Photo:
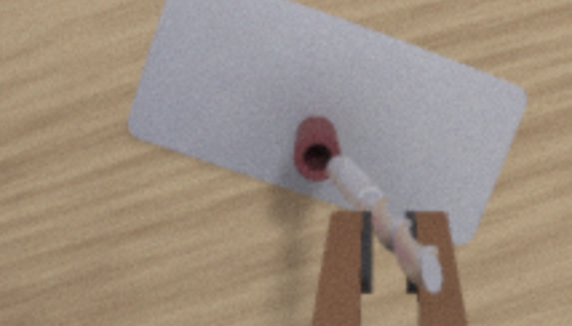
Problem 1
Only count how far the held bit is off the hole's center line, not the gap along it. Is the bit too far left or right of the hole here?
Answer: right

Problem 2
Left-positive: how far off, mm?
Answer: -6 mm

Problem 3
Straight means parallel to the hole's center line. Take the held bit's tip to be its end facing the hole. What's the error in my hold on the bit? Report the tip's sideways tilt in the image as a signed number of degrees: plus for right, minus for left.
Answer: -8°

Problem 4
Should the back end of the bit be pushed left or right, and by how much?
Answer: Left, 8°

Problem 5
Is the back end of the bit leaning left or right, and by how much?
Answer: Right, 8°
